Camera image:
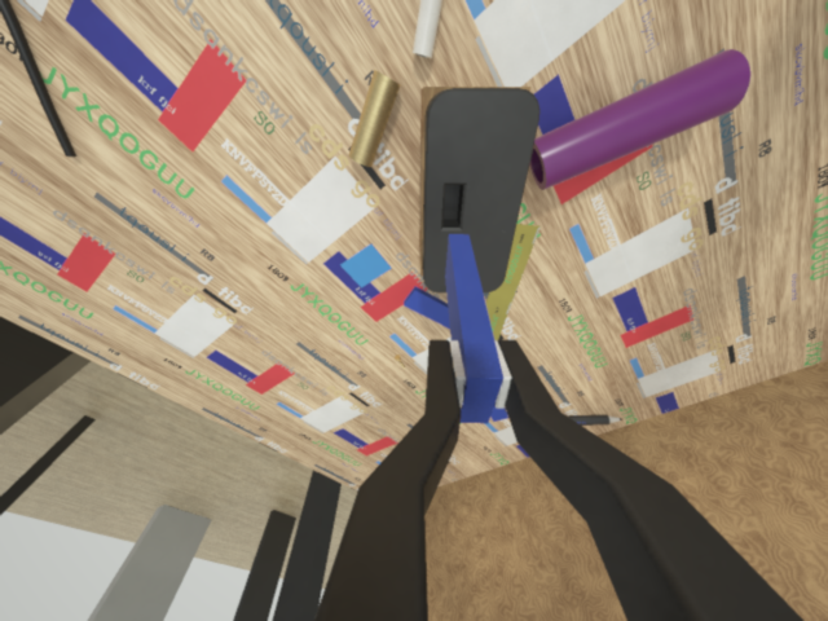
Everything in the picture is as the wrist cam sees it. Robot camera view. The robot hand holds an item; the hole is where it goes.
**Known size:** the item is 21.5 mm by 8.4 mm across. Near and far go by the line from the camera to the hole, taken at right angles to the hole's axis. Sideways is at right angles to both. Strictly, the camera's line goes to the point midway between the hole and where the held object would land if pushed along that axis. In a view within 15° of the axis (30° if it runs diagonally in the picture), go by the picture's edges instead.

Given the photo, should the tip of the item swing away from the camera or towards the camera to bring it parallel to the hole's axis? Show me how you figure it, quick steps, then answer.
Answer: Tip at (456, 256)
50 mm back along its center line: (469, 339)
If it were straight, that would be at (475, 328)
The difference has a component of 8.6 px away from the camera
At about 2.4 px/mm, that's 8.6 / 2.4 = 3.6 mm
Its back end leans asin(3.6 / 50) = 4° that way, so its tip points towards the camera
So: Away
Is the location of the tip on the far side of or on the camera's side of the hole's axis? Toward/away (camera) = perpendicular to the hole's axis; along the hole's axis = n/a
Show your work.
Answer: Tip at (456, 256), hole at (453, 207)
Gap along the axis ≈ 39.3 mm
Pushed straight in, it lands at (447, 225)
Its miss has a component of 14.3 px away from the camera
Scale that way ≈ 1.79 px/mm
Offset = 14.3 / 1.79 = 8.0 mm
So: Far side
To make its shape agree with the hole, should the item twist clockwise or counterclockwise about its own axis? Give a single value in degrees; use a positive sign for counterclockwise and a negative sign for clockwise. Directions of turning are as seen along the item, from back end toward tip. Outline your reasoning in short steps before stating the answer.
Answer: Across its tip, its midline runs from (446, 256) to (465, 256)
Matched to the hole, that would run from (446, 256) to (465, 256)
So it's rolled about 0°
So: 0
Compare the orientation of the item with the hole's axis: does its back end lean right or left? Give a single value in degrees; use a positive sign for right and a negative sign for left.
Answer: -3
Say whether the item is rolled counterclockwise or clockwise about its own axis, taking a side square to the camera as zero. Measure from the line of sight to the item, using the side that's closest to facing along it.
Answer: Clockwise
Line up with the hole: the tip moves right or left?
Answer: Right
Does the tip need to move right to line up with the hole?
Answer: Yes
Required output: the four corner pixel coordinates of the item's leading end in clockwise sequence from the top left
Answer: (448, 234), (468, 234), (463, 276), (445, 276)
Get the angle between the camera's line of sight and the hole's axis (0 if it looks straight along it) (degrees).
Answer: 18
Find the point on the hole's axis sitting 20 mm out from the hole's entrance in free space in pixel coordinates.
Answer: (457, 220)
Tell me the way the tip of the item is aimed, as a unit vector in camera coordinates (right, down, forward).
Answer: [0.03, -0.66, 0.75]
